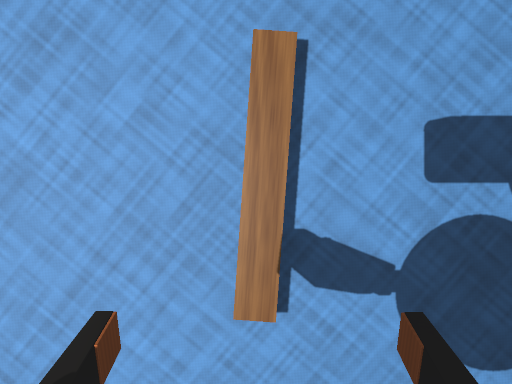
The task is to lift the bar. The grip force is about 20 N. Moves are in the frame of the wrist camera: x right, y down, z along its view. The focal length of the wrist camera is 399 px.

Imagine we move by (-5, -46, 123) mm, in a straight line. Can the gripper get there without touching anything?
Yes

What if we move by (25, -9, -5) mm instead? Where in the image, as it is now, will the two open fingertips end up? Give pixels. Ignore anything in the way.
(202, 304) and (494, 304)

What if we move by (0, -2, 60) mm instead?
(165, 277) and (350, 278)

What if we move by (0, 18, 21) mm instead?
(139, 361) and (377, 362)

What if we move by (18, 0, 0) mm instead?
(181, 330) and (461, 330)

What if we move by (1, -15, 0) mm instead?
(122, 277) and (402, 278)

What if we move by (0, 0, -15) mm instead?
(99, 350) and (419, 351)
